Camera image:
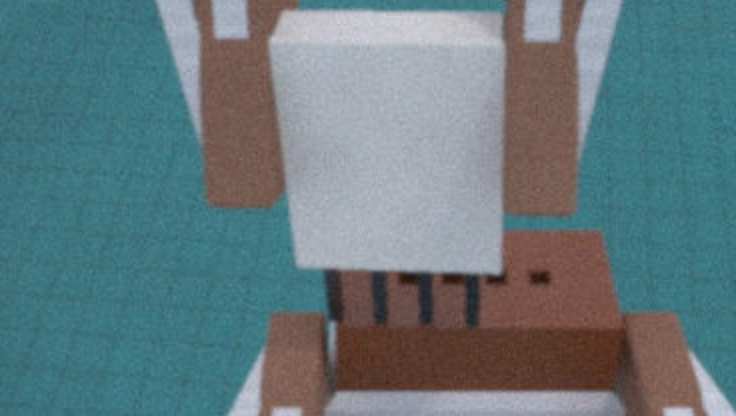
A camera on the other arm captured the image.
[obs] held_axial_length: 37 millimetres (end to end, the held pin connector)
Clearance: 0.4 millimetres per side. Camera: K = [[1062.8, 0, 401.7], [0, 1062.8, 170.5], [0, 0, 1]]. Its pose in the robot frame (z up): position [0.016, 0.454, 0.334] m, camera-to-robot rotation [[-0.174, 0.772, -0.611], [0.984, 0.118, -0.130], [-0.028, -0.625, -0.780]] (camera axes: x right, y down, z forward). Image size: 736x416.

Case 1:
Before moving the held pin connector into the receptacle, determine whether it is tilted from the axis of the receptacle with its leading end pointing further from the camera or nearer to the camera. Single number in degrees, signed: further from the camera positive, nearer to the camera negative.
-1.5
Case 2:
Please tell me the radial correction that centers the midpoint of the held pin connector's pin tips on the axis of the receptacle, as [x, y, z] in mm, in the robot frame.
[-8.7, 6.9, -2.1]
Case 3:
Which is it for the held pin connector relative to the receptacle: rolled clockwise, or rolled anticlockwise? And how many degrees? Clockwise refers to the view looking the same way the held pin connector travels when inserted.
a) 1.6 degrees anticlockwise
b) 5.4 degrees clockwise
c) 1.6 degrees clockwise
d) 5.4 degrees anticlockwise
b
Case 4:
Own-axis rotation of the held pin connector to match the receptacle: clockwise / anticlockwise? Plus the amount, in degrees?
5.4 degrees anticlockwise
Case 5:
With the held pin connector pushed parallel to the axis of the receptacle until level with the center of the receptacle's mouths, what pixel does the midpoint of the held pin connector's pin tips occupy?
[404, 322]
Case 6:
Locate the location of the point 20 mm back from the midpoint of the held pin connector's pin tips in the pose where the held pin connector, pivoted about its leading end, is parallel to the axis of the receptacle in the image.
[404, 177]
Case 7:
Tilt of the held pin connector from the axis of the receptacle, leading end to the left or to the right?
Right
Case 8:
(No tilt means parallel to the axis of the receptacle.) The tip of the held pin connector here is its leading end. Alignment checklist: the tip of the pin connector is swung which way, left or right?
right
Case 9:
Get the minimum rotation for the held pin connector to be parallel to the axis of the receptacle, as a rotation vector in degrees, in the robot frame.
[-2, 1, -1]
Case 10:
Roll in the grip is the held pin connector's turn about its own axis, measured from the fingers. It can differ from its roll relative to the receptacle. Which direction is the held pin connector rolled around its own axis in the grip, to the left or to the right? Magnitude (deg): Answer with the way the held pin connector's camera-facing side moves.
0.0 degrees
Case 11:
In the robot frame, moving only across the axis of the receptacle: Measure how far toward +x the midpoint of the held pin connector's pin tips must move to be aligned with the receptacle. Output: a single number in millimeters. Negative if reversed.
-8.7
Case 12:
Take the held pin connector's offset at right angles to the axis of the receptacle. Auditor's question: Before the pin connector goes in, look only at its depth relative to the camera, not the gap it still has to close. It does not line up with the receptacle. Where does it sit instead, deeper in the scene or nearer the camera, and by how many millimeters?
Nearer the camera, 8.0 mm
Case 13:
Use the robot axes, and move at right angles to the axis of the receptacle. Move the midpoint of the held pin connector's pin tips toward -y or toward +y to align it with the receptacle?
+y
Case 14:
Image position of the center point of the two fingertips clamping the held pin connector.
[395, 187]
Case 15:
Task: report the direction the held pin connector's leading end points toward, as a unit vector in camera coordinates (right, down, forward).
[0.04, 0.81, 0.58]
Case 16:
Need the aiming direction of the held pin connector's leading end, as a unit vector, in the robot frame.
[0.27, 0.06, -0.96]
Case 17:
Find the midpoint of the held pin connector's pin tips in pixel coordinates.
[404, 319]
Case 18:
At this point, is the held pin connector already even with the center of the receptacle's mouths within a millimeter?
Yes
